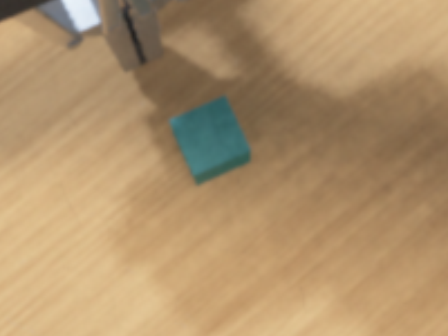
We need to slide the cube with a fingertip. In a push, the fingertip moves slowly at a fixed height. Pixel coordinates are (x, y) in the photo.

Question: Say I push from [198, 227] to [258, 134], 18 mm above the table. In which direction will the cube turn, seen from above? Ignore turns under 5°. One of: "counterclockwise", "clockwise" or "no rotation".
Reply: counterclockwise
